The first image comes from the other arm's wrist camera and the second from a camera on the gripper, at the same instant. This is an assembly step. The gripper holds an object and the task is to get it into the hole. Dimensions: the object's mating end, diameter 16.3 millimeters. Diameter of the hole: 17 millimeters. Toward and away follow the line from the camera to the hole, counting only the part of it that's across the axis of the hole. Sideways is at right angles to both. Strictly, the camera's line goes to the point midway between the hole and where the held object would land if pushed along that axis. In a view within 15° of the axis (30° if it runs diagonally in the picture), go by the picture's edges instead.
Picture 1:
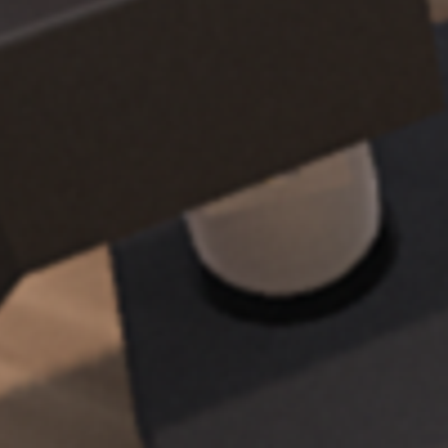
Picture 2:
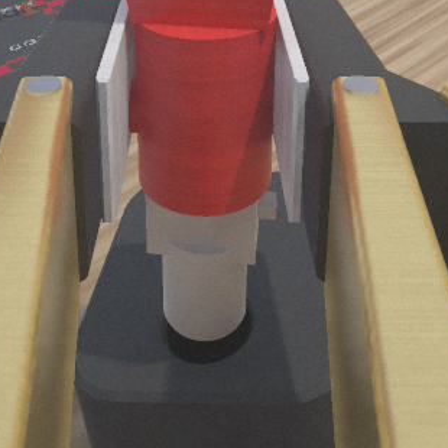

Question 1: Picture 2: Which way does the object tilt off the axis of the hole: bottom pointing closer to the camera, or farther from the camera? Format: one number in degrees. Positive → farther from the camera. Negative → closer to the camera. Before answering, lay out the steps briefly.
If it were straight, the object would be seen about 46° from end-on
It's seen about 45° from end-on
Its top leans 46 - 45 = 1° closer to the camera, so its bottom points farther from the camera
So: 1
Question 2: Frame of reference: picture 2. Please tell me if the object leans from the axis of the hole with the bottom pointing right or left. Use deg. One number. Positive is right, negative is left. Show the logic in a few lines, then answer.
Bottom at (204, 307)
50 mm back along its center line: (205, 78)
If it were straight, that would be at (160, 80)
The difference has a component of 43.8 px right
At about 5.62 px/mm, that's 43.8 / 5.62 = 7.8 mm
Its top leans asin(7.8 / 50) = 9° that way, so its bottom points left
So: -9
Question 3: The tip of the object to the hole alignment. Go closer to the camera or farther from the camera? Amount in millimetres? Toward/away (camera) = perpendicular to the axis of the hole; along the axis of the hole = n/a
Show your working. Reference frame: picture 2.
Picture 2: bottom at (204, 307), hole at (207, 321)
Picture 1: bottom at (287, 221), hole at (295, 248)
Let g be the gap along the axis, d the offset away from picture 2's camera, and s the offset to the right in picture 2
s ≈ 0.0 mm
In picture 2 it looks 2.6 mm out along the axis: 0.71 g + 0.7 d = 2.6
In picture 1 it looks 0.0 mm across the axis (right is positive): 0.96 d + 0.26 s = 0.0
Solving: g = 3.7 mm, d = 0.0 mm
So: 0.0 mm
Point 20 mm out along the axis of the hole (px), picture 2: (191, 237)
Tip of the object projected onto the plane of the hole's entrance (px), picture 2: (207, 321)
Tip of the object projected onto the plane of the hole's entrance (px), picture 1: (295, 248)
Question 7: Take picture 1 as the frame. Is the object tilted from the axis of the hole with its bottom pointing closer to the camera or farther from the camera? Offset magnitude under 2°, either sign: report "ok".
Farther
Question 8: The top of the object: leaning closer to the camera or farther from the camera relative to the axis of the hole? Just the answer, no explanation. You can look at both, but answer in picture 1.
Closer
